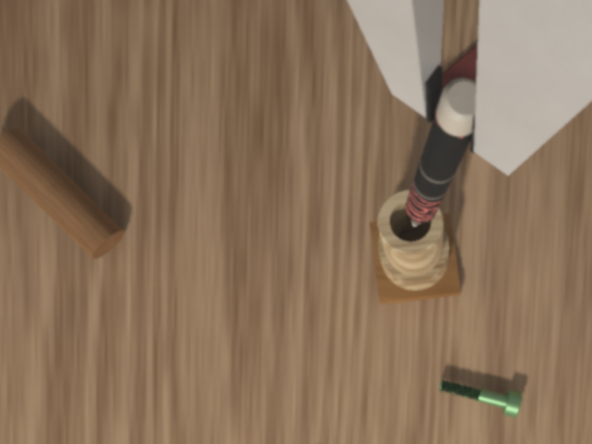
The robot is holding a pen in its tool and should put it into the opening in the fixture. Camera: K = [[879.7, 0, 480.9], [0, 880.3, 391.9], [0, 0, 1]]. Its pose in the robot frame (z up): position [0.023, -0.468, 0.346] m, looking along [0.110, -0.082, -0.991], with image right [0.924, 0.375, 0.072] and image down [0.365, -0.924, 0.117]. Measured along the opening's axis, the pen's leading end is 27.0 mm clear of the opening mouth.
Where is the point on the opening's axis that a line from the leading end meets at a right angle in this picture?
x=407, y=193
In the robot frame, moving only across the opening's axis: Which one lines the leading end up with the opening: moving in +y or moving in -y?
+y
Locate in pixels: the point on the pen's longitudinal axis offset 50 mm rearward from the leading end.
x=437, y=165
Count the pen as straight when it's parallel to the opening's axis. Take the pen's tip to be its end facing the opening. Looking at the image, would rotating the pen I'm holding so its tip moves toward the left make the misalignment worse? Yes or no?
Yes
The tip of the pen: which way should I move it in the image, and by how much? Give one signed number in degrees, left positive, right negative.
-7.5°
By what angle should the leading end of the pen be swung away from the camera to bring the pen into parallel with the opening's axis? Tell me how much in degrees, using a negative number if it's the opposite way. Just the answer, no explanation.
-1.8
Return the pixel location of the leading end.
x=414, y=224
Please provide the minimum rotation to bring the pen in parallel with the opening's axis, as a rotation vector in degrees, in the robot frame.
[2, -7, 2]
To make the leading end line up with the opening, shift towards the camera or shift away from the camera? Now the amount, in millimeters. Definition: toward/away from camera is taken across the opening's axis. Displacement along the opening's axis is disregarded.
Away, 9 mm
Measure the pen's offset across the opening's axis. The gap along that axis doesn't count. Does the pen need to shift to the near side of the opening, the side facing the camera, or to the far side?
far
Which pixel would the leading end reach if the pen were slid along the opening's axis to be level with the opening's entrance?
x=417, y=249
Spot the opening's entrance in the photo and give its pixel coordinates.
x=410, y=221
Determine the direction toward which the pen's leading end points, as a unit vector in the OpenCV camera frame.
[-0.18, 0.07, 0.98]
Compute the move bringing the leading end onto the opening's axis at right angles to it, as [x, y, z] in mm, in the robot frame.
[-5.0, 7.2, -1.8]
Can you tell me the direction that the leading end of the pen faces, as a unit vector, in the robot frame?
[-0.03, -0.21, -0.98]
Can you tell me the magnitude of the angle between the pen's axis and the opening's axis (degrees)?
7.7°
